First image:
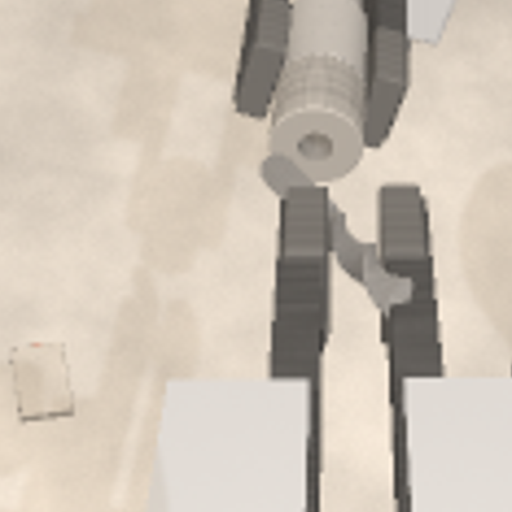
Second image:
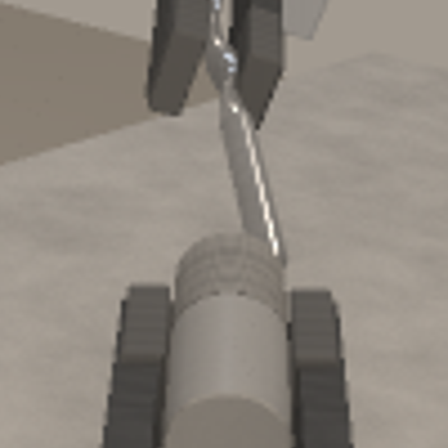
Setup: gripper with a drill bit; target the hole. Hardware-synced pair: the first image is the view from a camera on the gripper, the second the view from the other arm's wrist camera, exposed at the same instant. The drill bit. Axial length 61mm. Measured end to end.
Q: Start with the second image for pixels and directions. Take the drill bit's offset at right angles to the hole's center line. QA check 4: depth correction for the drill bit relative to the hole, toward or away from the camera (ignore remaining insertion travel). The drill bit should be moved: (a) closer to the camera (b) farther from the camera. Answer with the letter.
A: a
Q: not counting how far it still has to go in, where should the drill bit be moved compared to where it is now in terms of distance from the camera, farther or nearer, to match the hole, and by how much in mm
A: nearer, 1.9 mm
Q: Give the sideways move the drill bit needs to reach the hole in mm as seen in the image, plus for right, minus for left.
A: -6.0 mm
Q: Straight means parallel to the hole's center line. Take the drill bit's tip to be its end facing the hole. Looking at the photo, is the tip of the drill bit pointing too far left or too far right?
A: It's pointing too far right.
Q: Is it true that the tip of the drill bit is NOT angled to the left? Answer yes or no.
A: yes
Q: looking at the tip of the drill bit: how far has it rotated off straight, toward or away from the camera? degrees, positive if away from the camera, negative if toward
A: +27°
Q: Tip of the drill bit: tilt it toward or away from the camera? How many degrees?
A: Toward, 27°
